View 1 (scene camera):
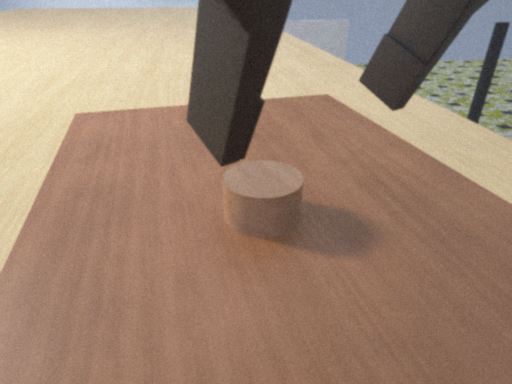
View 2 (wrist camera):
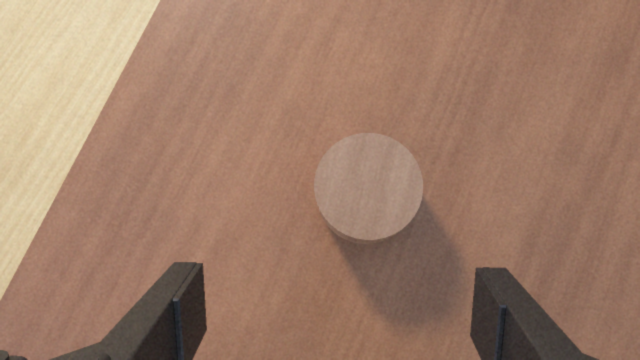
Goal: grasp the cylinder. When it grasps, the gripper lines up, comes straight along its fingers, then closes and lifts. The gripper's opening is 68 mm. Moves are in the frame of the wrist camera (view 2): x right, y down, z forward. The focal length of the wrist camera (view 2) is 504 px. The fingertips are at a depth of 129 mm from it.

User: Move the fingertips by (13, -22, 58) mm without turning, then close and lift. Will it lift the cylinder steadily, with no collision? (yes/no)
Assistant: yes
